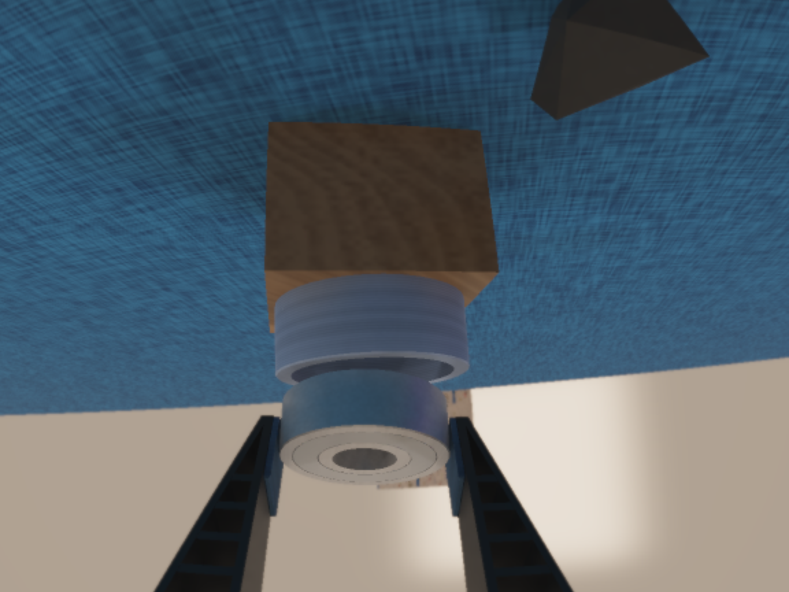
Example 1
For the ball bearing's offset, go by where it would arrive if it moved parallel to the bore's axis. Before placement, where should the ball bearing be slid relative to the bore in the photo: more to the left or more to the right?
It should be slid more to the right.
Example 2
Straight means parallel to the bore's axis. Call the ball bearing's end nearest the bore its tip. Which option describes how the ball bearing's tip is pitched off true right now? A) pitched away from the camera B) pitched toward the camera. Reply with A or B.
A
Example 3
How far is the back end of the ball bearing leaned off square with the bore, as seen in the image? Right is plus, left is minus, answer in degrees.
-2°
